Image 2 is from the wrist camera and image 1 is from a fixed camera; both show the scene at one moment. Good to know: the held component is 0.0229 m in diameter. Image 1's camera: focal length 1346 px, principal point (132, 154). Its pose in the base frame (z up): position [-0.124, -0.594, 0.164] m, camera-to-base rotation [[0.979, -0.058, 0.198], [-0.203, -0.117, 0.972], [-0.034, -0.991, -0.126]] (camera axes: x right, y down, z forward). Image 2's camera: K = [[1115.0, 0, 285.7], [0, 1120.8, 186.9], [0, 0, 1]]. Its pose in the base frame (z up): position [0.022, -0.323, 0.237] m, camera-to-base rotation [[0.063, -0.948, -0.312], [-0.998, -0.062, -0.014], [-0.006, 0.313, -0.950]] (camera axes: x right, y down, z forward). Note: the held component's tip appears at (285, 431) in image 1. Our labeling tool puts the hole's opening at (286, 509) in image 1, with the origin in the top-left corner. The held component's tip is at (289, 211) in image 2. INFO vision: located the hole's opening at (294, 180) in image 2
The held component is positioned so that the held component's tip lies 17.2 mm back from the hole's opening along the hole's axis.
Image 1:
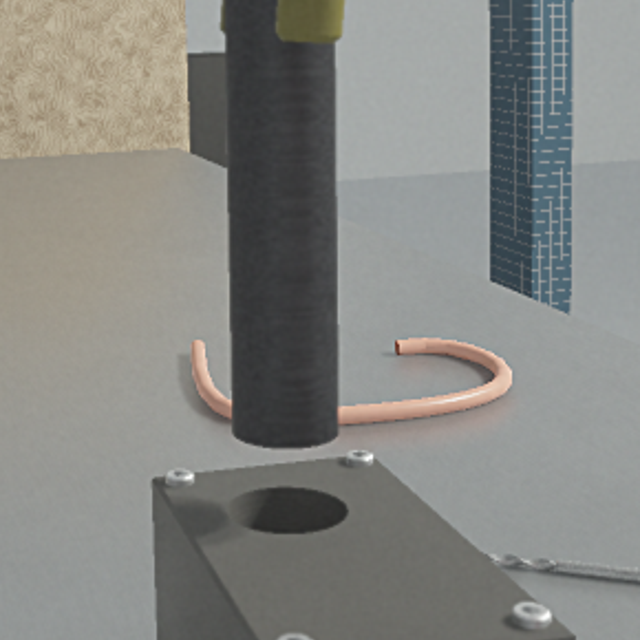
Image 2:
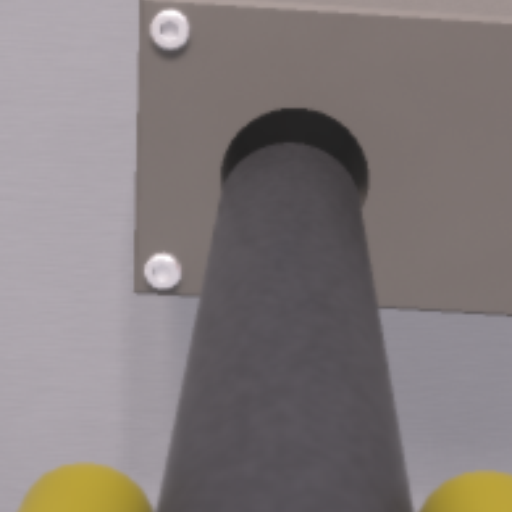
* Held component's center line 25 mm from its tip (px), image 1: (283, 317)
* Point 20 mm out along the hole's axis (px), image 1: (285, 420)
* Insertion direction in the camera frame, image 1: [0.03, 0.99, 0.13]
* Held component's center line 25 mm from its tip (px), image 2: (288, 270)
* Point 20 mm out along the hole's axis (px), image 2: (294, 219)
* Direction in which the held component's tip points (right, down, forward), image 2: [0.01, -0.31, 0.95]
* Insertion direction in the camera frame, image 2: [0.01, -0.31, 0.95]
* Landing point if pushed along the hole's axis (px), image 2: (289, 178)
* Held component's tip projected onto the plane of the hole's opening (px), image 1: (286, 508)

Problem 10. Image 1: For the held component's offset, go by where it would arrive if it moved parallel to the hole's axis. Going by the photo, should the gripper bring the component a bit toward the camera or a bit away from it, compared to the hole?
A bit toward the camera, 0.9 mm.

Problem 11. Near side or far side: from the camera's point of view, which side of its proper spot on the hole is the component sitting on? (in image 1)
Far side

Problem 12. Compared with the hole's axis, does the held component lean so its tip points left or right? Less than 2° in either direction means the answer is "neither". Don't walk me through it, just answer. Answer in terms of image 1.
neither

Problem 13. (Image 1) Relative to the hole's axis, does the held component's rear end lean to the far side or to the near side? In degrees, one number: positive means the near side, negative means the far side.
0

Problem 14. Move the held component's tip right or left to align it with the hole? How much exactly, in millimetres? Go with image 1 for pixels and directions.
0.0 mm

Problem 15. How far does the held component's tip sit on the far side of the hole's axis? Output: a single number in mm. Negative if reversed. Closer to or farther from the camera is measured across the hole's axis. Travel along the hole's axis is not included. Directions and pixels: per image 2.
-0.3
